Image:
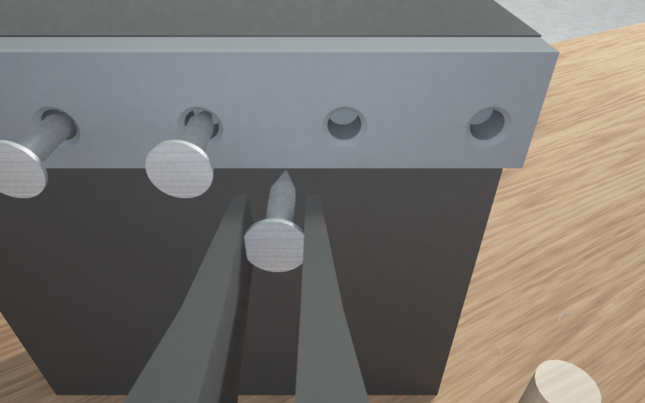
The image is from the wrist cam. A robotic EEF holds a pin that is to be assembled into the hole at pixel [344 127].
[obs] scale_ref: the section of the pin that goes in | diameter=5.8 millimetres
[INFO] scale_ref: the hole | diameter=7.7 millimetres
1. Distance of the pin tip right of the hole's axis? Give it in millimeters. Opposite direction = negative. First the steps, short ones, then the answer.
Tip at [285, 171], hole at [344, 127]
Gap along the axis ≈ 0.2 mm
Pushed straight in, it lands at [285, 171]
Its miss has a component of 57.3 px left
Scale that way ≈ 4.29 px/mm
Offset = 57.3 / 4.29 = 13.4 mm
So: -13.4

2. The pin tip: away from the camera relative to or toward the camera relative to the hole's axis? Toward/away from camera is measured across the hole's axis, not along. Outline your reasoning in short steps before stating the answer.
Tip at [285, 171], hole at [344, 127]
Gap along the axis ≈ 0.2 mm
Pushed straight in, it lands at [285, 171]
Its miss has a component of 45.8 px away from the camera
Scale that way ≈ 3.73 px/mm
Offset = 45.8 / 3.73 = 12.3 mm
So: away
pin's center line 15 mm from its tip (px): [280, 209]
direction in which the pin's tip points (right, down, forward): [0.00, -0.58, 0.81]
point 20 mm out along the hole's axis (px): [348, 176]
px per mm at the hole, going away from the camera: 4.0
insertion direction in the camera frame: [0.00, -0.60, 0.80]
